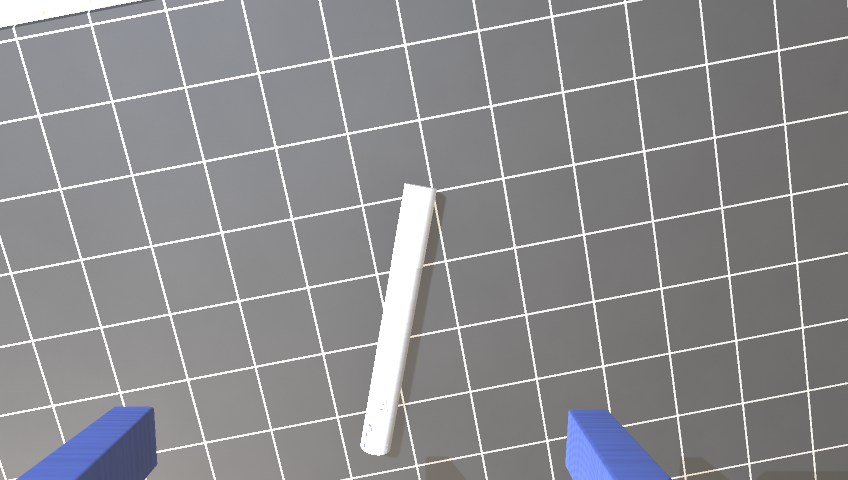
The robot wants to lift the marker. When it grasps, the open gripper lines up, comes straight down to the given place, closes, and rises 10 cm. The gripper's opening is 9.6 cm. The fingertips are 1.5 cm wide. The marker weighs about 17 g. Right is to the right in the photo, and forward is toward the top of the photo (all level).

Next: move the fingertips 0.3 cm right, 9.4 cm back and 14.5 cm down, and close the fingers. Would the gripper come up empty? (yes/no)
yes

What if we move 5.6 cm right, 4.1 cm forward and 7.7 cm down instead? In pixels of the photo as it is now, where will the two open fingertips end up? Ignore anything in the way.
(402, 223) and (659, 227)

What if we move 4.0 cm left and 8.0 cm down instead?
(149, 329) and (401, 332)

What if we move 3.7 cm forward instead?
(143, 281) and (573, 286)

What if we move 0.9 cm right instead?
(194, 436) and (603, 437)

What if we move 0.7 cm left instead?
(126, 437) and (538, 438)
